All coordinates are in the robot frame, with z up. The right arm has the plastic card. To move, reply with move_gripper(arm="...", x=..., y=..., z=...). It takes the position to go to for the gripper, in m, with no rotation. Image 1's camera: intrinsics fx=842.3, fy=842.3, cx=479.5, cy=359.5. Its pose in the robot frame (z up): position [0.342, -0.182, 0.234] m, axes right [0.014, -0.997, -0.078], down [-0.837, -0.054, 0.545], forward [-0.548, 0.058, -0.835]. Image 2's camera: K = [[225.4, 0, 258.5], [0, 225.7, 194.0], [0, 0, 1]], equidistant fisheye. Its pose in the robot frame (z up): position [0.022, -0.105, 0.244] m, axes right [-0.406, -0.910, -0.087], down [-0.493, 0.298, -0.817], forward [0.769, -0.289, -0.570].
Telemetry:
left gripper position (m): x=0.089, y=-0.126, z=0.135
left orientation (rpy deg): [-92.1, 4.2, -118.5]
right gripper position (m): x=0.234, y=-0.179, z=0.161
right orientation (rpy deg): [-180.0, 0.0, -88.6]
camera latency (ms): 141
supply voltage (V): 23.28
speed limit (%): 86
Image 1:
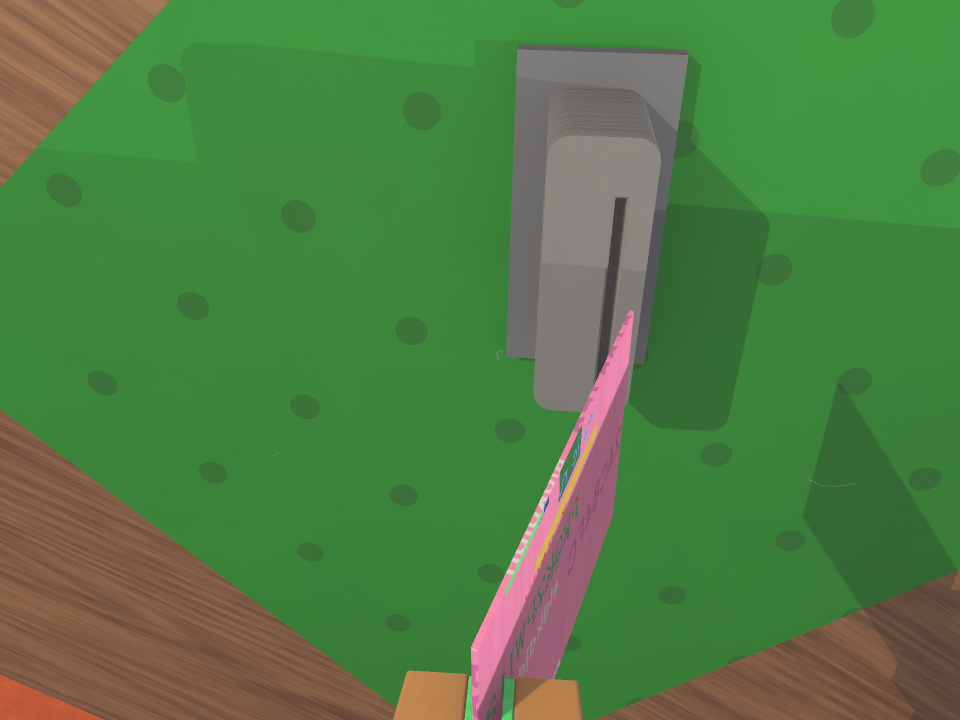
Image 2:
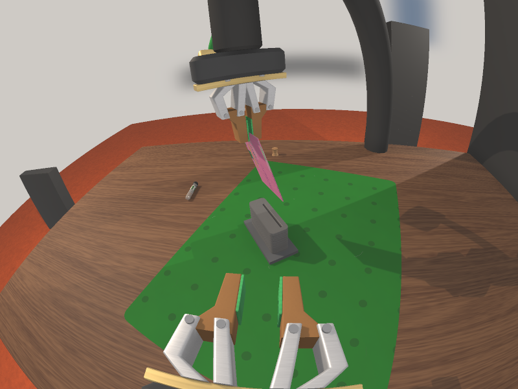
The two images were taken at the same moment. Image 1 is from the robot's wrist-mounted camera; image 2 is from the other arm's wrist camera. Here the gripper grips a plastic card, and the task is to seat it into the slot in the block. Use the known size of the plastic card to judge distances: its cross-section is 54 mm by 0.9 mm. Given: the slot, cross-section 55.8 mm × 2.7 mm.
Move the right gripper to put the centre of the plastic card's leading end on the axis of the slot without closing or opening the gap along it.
move_gripper(arm="right", x=0.239, y=-0.178, z=0.161)

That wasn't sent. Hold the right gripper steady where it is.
move_gripper(arm="right", x=0.234, y=-0.179, z=0.161)

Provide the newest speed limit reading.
86%
